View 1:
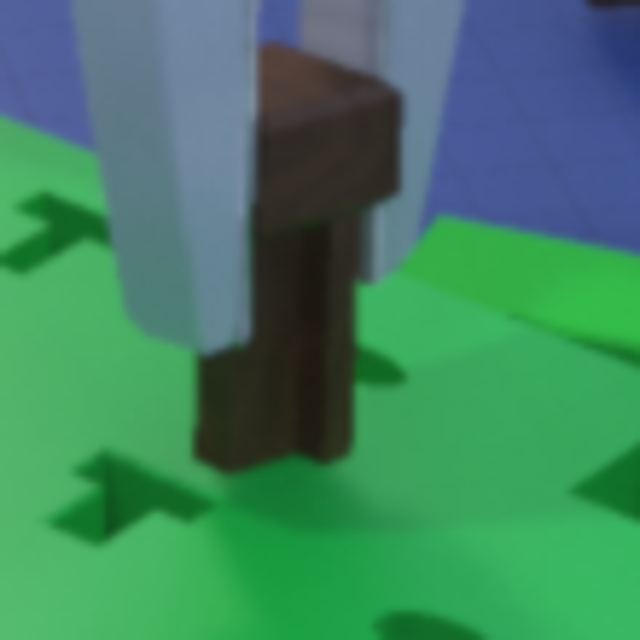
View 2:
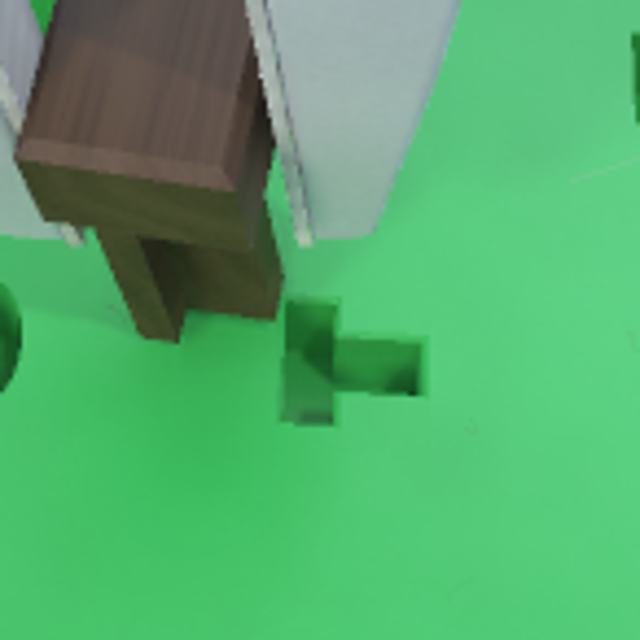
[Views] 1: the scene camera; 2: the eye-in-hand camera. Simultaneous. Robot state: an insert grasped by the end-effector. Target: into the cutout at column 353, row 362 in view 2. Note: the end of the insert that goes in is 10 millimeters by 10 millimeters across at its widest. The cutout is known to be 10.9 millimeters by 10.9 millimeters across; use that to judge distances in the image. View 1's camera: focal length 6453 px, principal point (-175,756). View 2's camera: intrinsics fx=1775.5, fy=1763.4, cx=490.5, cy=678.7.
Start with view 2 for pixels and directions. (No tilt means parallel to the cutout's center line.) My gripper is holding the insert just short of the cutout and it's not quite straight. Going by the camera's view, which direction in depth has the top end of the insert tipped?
Toward the camera
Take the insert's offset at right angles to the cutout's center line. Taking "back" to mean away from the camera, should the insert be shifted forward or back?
forward
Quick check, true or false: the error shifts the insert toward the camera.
False
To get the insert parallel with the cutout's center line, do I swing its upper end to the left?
no
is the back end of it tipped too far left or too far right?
left
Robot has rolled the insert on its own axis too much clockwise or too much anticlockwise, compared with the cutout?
clockwise
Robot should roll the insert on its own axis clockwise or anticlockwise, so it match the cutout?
anticlockwise
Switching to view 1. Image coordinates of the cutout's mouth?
(118,503)
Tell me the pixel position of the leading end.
(259,456)
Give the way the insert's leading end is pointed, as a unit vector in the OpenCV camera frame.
[0.00, 0.91, 0.42]
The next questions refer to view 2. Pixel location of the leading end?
(217,292)
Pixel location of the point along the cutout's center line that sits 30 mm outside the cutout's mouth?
(377,118)
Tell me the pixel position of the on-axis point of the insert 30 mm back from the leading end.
(145,67)
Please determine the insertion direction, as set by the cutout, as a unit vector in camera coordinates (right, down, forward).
[-0.12, 0.34, 0.93]
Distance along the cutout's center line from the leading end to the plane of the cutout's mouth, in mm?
1 mm
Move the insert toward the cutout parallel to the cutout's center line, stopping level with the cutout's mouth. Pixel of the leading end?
(218,300)
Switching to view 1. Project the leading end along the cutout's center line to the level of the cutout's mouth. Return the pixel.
(258,469)
